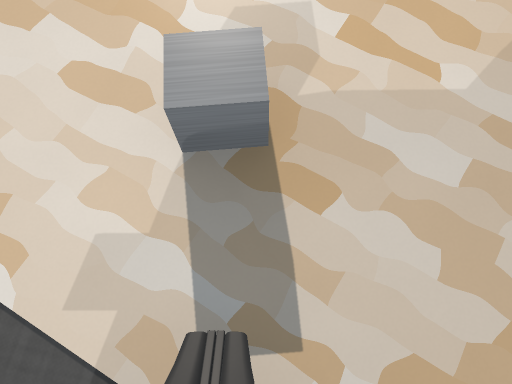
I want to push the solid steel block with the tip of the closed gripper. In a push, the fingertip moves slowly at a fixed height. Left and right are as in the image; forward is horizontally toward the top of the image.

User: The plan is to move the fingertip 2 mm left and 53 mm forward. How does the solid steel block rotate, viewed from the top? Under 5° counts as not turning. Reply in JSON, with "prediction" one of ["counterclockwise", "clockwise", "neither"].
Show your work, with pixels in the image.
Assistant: The push goes from [217, 341] to [217, 118].
In the image, it goes mostly up.
The center of mass is at [219, 93].
The push's line passes through the center of mass.
Pushing up, through the center of mass, slides it with almost no turn.
Answer: {"prediction": "neither"}
